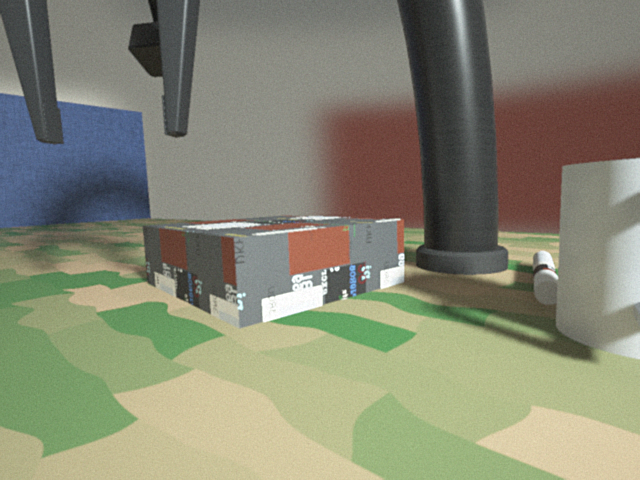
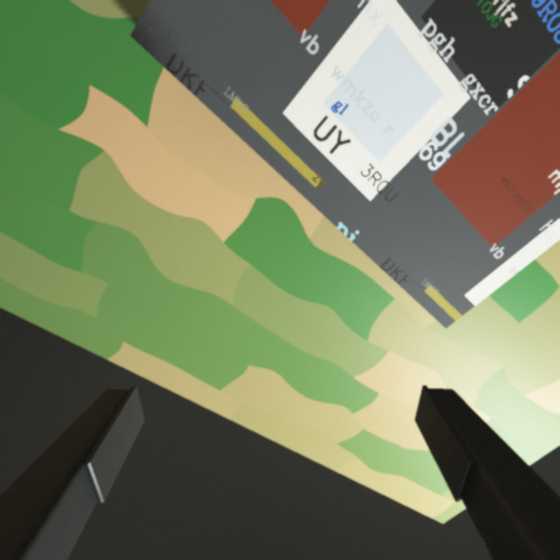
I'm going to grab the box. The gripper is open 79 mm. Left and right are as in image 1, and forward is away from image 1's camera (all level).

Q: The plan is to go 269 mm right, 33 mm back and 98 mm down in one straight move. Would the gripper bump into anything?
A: Yes
